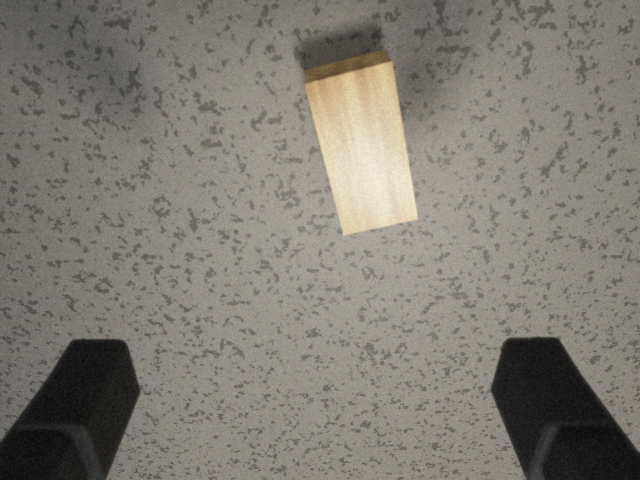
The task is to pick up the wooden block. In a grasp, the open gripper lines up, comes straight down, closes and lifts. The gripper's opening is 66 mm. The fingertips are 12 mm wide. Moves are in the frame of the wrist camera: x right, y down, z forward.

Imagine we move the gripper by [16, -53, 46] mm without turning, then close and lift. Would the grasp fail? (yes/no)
no

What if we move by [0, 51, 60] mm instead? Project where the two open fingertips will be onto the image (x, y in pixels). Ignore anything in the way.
[211, 478] and [423, 476]

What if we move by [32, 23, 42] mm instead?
[314, 410] and [556, 408]

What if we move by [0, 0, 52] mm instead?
[204, 319] and [430, 318]

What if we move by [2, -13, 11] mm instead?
[165, 288] and [485, 287]

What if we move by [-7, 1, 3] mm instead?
[104, 370] and [453, 368]
